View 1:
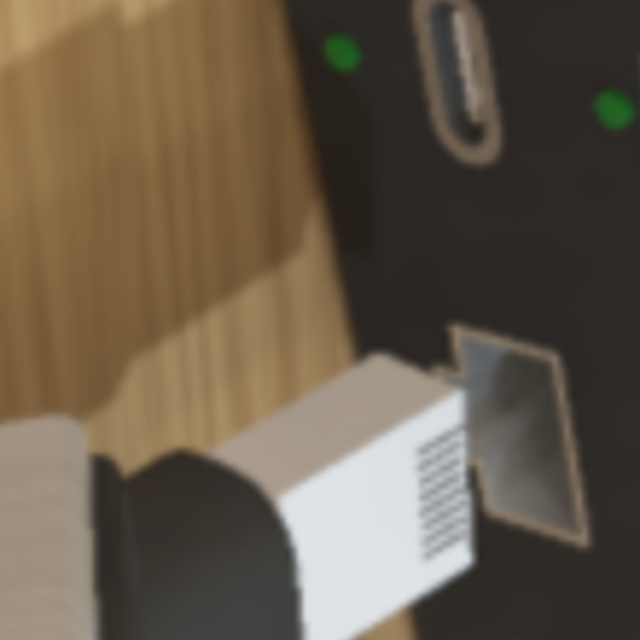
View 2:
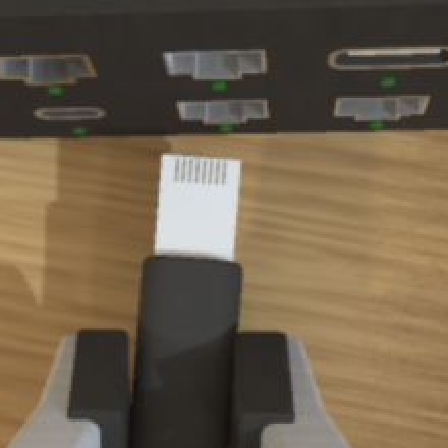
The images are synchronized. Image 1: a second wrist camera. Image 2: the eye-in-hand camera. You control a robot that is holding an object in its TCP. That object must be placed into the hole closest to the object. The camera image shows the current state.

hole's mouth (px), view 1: (521, 435)
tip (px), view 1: (427, 457)
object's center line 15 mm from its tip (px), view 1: (236, 572)
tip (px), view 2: (201, 161)
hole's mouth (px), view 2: (223, 109)
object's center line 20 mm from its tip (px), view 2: (190, 295)
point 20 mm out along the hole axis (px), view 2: (221, 243)
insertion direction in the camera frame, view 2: [0.01, -1.00, -0.02]
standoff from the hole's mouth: 8 mm
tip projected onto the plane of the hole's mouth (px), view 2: (201, 109)
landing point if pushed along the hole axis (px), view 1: (515, 391)

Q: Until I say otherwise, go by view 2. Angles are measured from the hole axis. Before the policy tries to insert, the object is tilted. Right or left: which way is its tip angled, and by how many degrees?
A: Right, 4 degrees

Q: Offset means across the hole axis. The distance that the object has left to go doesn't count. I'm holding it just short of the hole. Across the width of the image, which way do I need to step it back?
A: To the right.

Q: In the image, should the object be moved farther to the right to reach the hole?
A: Yes

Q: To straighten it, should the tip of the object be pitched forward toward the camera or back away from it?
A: The tip should be pitched back away from the camera.

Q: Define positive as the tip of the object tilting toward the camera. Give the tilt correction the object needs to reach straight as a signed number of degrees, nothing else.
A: -3
